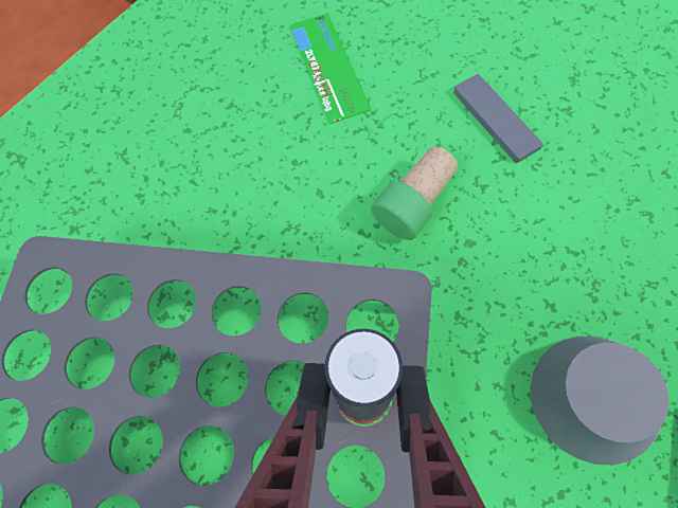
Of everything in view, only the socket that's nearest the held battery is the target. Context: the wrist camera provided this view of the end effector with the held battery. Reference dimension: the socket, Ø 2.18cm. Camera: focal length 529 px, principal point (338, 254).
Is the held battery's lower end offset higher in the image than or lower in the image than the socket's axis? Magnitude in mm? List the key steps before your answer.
Lower end at (363, 396), socket at (364, 396)
Gap along the axis ≈ 0.6 mm
Pushed straight in, it lands at (363, 396)
Its miss has a component of 0.2 px toward the top of the picture
Scale that way ≈ 2.62 px/mm
Offset = 0.2 / 2.62 = 0.1 mm
So: 0.1 mm higher
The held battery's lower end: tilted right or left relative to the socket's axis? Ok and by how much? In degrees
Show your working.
Lower end at (363, 396)
50 mm back along its center line: (363, 377)
If it were straight, that would be at (356, 377)
The difference has a component of 7.5 px right
At about 3.29 px/mm, that's 7.5 / 3.29 = 2.3 mm
Its tail end leans asin(2.3 / 50) = 3° that way, so its lower end points left
So: 3° left
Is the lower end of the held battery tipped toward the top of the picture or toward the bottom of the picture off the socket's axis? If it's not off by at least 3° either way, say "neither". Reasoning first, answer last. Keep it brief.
Lower end at (363, 396)
50 mm back along its center line: (363, 377)
If it were straight, that would be at (356, 377)
The difference has a component of 0.6 px toward the bottom of the picture
At about 3.34 px/mm, that's 0.6 / 3.34 = 0.2 mm
Its tail end leans asin(0.2 / 50) = 0° that way
So: neither
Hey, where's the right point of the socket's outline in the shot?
(392, 396)
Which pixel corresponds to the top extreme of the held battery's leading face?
(362, 369)
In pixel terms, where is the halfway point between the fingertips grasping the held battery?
(363, 375)
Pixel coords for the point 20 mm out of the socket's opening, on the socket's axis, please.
(361, 390)
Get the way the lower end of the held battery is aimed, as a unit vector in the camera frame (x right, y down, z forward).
[0.04, 0.37, 0.93]
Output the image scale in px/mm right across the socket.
2.5
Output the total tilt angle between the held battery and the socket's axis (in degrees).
3
